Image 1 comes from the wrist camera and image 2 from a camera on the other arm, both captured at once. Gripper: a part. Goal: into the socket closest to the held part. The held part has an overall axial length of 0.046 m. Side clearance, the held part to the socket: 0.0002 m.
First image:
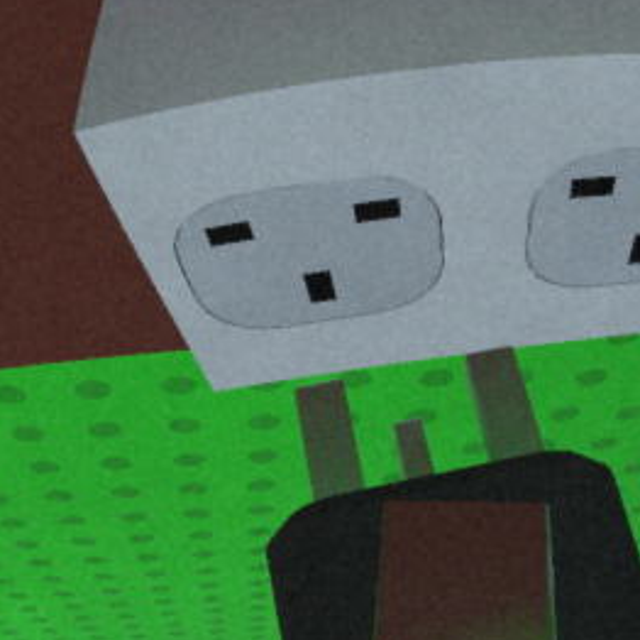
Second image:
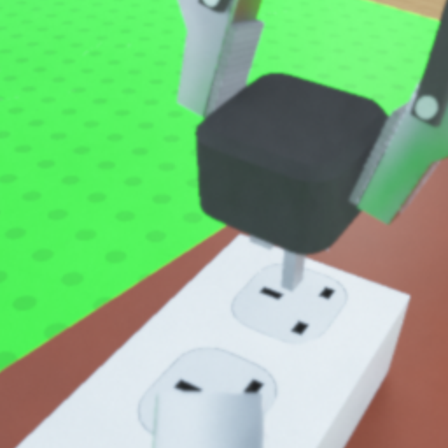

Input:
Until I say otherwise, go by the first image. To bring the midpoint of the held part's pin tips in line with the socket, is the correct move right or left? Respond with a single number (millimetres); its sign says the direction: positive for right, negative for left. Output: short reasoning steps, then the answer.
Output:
Tip at (406, 407), socket at (312, 259)
Gap along the axis ≈ 28.1 mm
Pushed straight in, it lands at (385, 246)
Its miss has a component of 73.9 px right
Scale that way ≈ 6.47 px/mm
Offset = 73.9 / 6.47 = 11.4 mm
Final answer: -11.4

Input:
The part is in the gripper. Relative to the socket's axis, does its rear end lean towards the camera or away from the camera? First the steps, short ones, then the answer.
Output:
If it were straight, the part would be seen about 63° from end-on
It's seen about 62° from end-on
Its rear end leans 63 - 62 = 1° towards the camera, so its tip points away from the camera
Final answer: towards
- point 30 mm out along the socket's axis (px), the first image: (325, 433)
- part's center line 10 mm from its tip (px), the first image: (421, 471)
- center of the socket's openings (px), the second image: (289, 300)
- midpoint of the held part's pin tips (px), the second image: (283, 252)
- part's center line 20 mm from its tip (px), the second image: (287, 199)
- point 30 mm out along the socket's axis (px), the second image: (298, 229)
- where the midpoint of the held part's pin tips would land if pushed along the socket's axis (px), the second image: (276, 319)

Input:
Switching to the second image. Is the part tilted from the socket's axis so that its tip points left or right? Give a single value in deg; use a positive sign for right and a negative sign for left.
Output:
1
